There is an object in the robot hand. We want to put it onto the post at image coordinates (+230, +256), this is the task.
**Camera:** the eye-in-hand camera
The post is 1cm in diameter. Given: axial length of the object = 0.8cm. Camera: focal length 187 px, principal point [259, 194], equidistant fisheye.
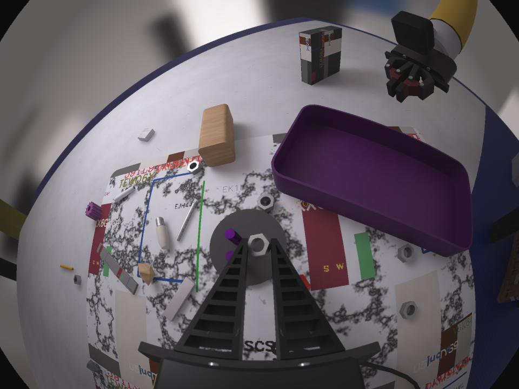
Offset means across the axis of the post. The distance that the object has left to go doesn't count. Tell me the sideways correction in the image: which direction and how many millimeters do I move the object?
Left, 26.1 mm
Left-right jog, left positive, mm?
26.1 mm
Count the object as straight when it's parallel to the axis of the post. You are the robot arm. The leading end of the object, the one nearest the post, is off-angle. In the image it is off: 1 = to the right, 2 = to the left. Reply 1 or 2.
1
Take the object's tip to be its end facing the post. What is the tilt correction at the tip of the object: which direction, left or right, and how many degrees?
Left, 9.9°
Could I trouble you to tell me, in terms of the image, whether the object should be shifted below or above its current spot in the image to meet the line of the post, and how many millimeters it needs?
Below, 6.9 mm
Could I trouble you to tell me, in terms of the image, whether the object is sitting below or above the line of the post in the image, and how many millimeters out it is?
Above, 6.9 mm
